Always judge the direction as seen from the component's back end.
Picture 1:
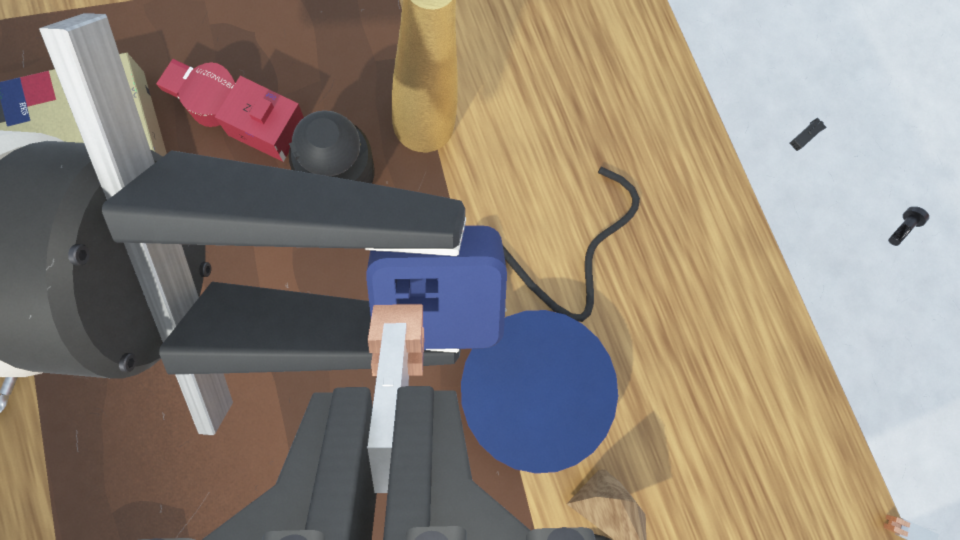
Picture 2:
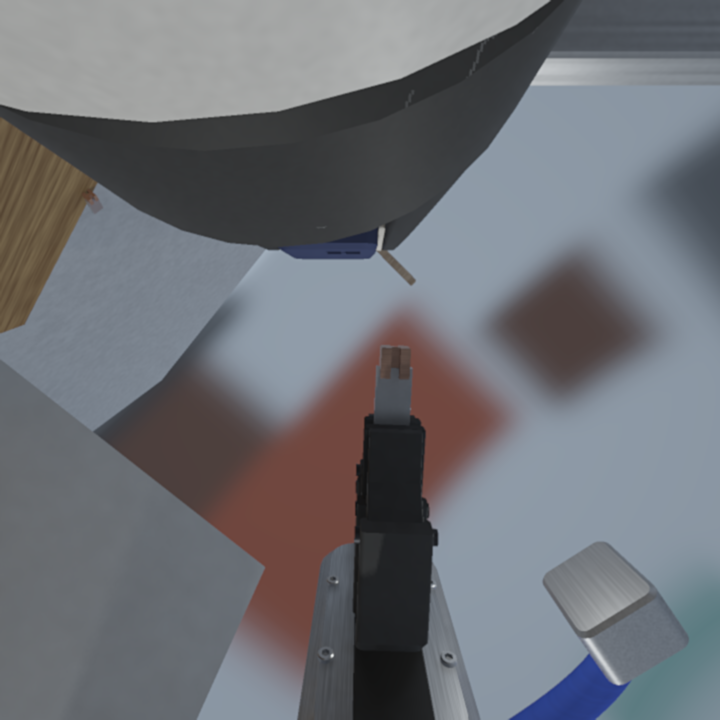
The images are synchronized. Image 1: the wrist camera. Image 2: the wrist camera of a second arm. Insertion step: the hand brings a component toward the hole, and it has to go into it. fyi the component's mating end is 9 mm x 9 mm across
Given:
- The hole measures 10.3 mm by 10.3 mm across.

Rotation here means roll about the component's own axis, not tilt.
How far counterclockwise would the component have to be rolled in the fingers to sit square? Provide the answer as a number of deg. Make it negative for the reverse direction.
0
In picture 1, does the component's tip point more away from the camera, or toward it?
away
